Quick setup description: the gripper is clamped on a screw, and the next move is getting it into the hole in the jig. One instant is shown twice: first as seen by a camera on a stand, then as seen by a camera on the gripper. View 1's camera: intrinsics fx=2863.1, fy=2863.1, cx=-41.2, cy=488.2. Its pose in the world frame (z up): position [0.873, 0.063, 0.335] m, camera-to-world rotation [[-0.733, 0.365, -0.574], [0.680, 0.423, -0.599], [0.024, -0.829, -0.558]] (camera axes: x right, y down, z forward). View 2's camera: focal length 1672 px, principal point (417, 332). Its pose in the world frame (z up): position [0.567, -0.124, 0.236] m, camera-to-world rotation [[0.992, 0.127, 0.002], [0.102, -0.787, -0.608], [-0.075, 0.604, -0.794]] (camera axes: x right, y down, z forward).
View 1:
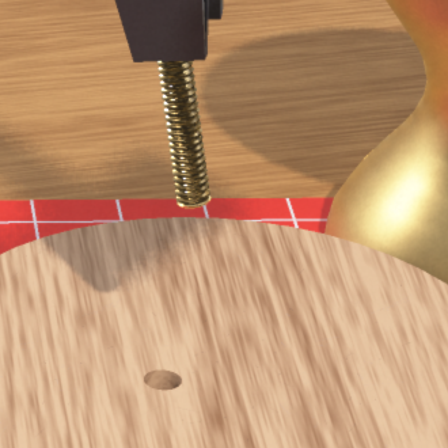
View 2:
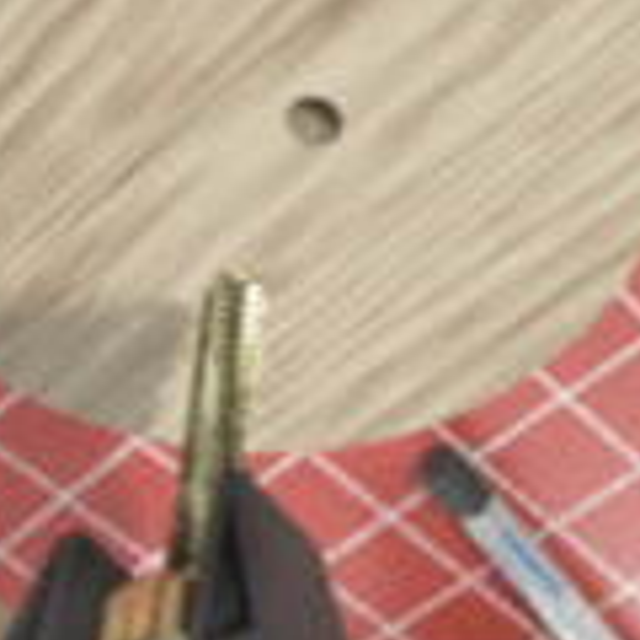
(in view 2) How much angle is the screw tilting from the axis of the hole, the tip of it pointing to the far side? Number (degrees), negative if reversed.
-11
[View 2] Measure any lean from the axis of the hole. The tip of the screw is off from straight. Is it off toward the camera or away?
toward
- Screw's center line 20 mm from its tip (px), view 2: (212, 458)
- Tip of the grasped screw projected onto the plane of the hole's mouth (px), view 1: (180, 375)
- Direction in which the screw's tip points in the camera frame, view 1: [0.16, 0.87, 0.46]
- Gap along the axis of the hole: 34 mm
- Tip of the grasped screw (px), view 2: (235, 289)
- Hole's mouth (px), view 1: (162, 379)
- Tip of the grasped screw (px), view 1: (194, 201)
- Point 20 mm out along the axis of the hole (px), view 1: (170, 280)
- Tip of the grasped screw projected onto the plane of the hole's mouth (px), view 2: (284, 109)
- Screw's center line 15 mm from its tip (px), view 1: (182, 119)
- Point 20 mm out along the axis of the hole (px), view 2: (289, 219)
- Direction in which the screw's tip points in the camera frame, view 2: [0.03, -0.76, 0.65]
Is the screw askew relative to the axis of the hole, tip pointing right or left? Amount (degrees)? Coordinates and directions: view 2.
6 degrees left
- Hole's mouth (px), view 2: (313, 121)
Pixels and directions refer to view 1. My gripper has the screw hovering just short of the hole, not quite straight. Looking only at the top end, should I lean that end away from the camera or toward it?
Toward the camera.
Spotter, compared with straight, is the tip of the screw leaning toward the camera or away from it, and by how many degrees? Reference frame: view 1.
Toward the camera, 5°
